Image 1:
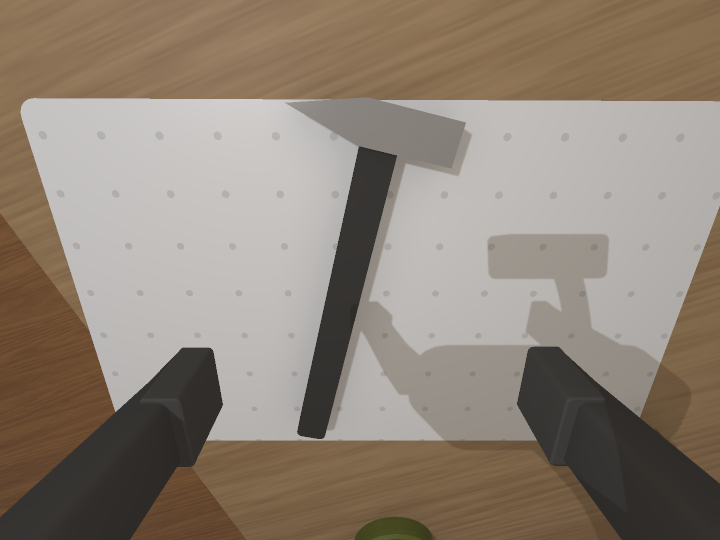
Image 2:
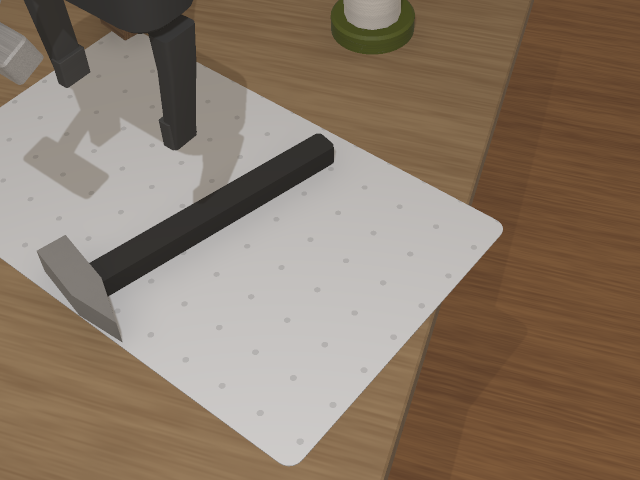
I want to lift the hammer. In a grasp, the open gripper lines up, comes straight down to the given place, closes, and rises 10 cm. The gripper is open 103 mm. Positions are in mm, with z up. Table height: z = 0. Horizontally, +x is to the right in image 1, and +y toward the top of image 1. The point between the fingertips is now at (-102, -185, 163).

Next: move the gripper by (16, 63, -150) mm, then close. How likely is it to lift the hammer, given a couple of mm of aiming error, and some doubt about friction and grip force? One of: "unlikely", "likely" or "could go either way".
likely

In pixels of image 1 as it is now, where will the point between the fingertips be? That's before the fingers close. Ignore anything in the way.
(389, 150)

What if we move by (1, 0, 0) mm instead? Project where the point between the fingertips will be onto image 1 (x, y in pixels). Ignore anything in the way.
(373, 377)

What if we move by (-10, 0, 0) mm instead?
(342, 377)

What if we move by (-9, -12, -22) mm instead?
(345, 366)

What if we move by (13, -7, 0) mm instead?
(408, 394)

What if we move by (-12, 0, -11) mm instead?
(335, 357)

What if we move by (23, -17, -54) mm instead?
(413, 334)

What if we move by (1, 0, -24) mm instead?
(372, 339)
